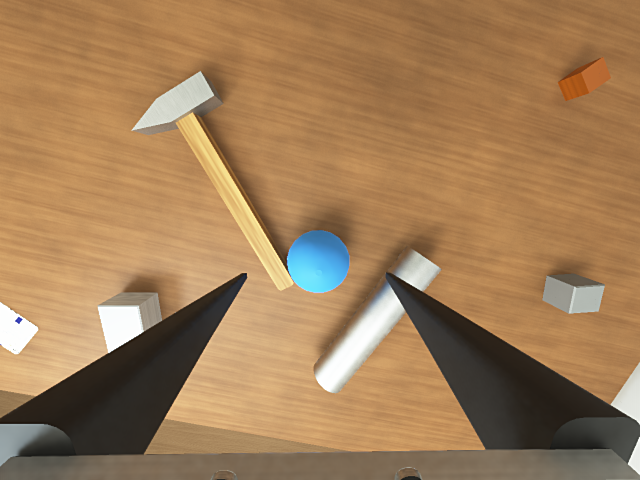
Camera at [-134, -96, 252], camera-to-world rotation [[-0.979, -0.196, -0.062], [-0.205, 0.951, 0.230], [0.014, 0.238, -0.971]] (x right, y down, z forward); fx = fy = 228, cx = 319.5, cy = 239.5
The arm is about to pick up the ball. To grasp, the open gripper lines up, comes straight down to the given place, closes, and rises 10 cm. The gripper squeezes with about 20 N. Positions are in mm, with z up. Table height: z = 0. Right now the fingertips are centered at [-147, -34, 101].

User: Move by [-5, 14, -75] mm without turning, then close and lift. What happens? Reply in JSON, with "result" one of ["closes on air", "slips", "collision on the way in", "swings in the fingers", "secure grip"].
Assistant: {"result": "secure grip"}

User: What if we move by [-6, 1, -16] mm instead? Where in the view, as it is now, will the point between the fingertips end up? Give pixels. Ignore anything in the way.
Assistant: [324, 270]

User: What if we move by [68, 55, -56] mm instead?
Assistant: [237, 291]
